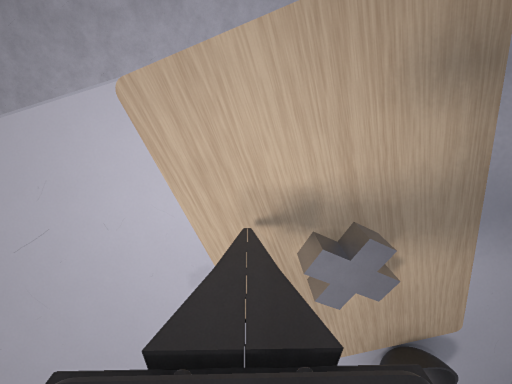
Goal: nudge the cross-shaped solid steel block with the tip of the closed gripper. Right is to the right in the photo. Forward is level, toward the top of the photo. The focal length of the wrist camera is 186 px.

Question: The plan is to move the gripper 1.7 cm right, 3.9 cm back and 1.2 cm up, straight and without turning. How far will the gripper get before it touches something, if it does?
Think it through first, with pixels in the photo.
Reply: Path of the gripper's tip: (247, 230) to (269, 280)
Height above the table: 0.9 cm to 2.1 cm
Nothing is in the way.
Answer: All the way
